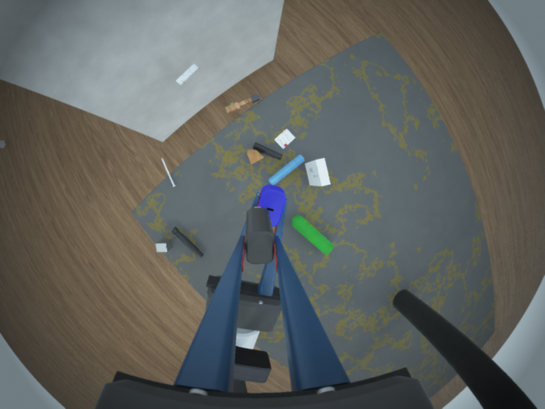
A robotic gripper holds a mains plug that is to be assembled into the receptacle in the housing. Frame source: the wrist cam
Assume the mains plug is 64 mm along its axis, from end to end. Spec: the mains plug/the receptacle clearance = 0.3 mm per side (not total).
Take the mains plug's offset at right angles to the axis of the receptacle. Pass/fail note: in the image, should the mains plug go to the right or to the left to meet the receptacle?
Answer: To the right

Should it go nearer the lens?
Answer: No

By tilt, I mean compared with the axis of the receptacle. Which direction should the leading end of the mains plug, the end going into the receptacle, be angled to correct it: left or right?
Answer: right

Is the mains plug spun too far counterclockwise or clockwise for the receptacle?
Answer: Counterclockwise

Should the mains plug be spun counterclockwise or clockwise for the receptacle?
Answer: Clockwise

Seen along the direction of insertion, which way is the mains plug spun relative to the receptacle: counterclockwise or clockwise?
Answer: It's spun counterclockwise.
